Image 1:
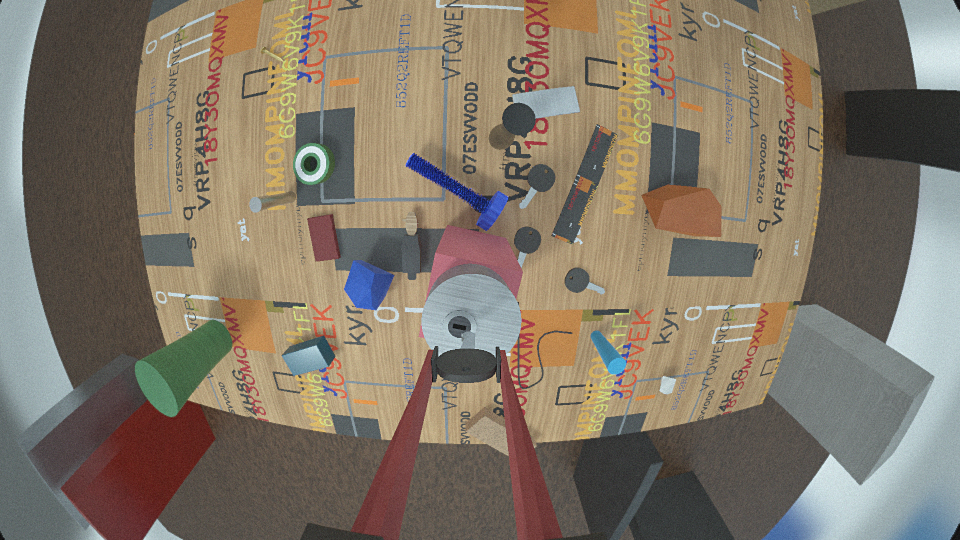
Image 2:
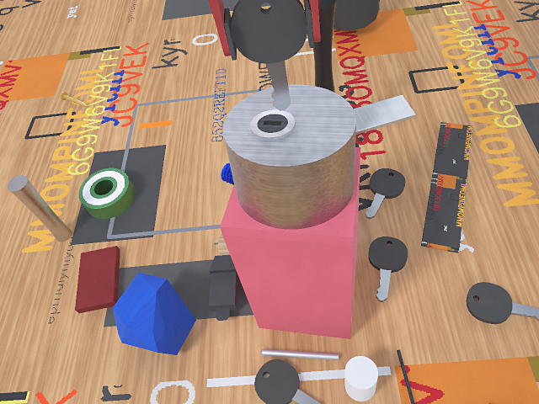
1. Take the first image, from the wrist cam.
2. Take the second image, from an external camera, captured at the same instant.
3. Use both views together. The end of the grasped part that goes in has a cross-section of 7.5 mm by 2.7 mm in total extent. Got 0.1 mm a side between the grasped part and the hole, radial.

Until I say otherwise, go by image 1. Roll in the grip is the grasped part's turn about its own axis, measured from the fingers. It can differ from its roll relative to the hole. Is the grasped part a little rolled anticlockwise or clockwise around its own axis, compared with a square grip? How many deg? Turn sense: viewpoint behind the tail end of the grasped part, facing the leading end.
0°
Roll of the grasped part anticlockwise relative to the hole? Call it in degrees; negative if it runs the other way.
13
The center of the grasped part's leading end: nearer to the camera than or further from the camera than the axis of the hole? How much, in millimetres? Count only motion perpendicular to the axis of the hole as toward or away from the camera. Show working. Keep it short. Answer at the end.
Image 1: leading end at (468, 333), hole at (459, 327)
Image 2: leading end at (282, 108), hole at (272, 123)
Let g be the gap along the axis, d the offset away from image 1's camera, and s the offset to the right in image 1
s ≈ 5.0 mm
In image 1 it looks 3.7 mm out along the axis: 0.33 g + 0.94 d - 0.04 s = 3.7
In image 2 it looks 5.4 mm out along the axis: 0.8 g - 0.6 d - 0.01 s = 5.4
Solving: g = 7.9 mm, d = 1.4 mm
So: further, 1.4 mm
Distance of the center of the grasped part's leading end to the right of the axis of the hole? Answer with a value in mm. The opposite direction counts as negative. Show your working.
Leading end at (468, 333), hole at (459, 327)
Gap along the axis ≈ 7.9 mm
Pushed straight in, it lands at (468, 329)
Its miss has a component of 8.7 px to the right
Scale that way ≈ 1.74 px/mm
Offset = 8.7 / 1.74 = 5.0 mm
So: 5.0
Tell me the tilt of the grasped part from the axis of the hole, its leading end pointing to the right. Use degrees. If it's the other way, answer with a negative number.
3
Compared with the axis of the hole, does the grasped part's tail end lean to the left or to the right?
left
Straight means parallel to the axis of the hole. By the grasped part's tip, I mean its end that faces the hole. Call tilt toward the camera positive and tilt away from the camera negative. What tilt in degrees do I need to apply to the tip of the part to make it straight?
-2°
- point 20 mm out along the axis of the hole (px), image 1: (459, 339)
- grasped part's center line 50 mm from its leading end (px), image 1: (465, 379)
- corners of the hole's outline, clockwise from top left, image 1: (453, 323), (466, 326), (465, 330), (452, 328)
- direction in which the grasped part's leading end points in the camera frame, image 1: [0.00, -0.20, 0.98]
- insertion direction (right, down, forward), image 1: [-0.05, -0.16, 0.99]
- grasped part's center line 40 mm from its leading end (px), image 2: (267, 18)
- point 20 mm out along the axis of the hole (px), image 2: (267, 83)
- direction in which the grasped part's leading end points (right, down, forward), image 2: [0.15, 0.66, 0.74]
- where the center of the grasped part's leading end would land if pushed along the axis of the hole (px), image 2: (284, 123)
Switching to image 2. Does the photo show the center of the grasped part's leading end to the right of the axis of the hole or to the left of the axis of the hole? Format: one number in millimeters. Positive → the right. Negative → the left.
5.0
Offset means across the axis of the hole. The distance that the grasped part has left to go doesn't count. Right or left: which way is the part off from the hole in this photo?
It's off to the right.
